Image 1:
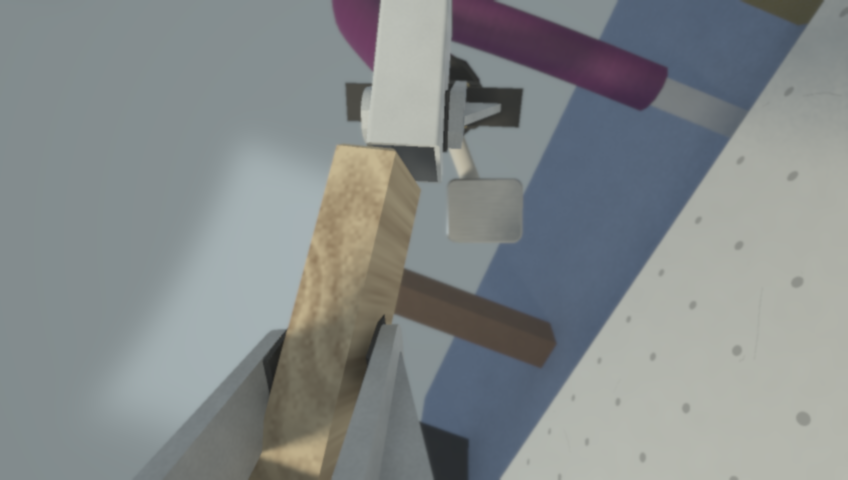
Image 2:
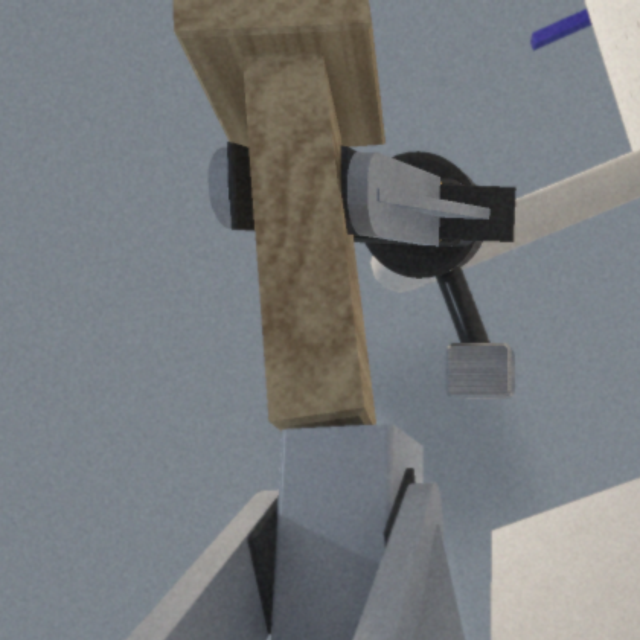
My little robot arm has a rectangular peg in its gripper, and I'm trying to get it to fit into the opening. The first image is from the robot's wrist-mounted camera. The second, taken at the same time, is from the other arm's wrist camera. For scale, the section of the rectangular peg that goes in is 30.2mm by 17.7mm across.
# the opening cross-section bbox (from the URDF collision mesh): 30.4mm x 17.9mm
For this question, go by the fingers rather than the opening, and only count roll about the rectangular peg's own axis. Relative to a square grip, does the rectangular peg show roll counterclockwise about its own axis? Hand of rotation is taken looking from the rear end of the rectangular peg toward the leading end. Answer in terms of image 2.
Yes
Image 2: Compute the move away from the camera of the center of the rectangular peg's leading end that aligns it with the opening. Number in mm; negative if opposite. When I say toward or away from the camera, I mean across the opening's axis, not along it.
-5
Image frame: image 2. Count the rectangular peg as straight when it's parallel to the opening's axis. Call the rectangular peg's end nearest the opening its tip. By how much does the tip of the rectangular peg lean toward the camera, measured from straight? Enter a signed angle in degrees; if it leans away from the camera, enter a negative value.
3°
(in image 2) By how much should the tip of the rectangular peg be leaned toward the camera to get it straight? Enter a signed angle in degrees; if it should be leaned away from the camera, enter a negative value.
-3°
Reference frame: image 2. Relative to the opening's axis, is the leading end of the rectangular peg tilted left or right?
Right
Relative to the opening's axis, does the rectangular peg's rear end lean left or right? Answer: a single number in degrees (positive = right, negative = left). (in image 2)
-7
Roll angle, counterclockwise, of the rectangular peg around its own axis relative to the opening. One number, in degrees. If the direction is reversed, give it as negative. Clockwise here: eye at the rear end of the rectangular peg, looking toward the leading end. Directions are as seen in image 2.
+9
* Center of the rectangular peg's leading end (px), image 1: (384, 166)
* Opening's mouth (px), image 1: (408, 165)
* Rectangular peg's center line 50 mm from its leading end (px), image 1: (345, 326)
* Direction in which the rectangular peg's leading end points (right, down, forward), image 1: [0.20, -0.96, 0.18]
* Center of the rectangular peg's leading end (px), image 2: (330, 435)
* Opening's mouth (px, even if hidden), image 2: (360, 439)
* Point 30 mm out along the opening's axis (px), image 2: (363, 304)
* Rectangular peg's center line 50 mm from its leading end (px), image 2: (309, 229)
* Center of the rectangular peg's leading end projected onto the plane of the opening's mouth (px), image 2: (330, 442)
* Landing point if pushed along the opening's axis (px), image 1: (384, 161)
